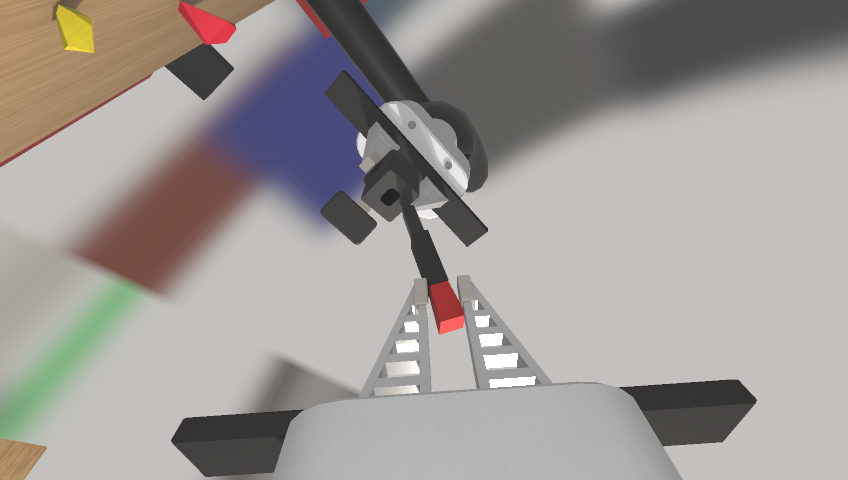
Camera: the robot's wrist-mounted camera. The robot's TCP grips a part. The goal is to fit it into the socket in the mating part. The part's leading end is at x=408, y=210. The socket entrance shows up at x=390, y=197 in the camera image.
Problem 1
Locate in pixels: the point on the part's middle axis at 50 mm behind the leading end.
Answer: x=444, y=304
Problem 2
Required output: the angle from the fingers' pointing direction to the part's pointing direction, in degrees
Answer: 26°
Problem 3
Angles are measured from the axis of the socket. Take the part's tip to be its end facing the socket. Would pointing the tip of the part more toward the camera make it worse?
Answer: Yes
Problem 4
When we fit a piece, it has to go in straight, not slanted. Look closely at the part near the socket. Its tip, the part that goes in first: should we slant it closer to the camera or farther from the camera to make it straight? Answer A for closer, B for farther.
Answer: B
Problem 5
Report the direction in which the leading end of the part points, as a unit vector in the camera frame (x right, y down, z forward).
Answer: [-0.30, -0.76, 0.57]
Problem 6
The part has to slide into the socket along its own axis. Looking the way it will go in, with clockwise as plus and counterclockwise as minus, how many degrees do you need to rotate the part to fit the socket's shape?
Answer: +48°
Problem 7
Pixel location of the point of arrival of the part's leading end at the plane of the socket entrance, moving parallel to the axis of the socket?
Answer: x=408, y=207
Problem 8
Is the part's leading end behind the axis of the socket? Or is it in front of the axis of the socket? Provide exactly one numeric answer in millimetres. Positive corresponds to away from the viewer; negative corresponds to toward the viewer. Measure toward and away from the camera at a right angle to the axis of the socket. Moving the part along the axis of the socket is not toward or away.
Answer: +4.2
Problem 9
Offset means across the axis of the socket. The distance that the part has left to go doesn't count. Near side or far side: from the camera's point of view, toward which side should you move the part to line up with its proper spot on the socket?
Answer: Near side
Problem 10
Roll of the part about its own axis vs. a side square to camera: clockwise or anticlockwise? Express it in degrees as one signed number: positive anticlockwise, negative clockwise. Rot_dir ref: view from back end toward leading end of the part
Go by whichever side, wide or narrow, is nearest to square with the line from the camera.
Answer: -13
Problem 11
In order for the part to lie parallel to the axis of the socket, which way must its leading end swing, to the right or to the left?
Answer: right
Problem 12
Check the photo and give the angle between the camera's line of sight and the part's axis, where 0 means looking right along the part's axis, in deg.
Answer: 49°
